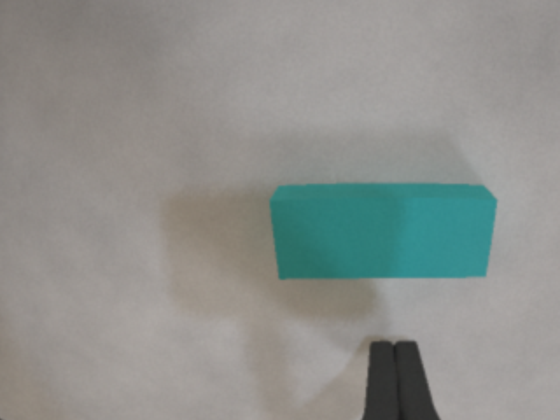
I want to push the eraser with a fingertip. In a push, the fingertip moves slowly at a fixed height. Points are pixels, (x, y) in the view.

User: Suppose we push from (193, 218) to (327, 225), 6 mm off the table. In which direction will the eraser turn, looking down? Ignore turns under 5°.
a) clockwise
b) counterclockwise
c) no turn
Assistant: c

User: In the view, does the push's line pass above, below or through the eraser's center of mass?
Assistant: Through it
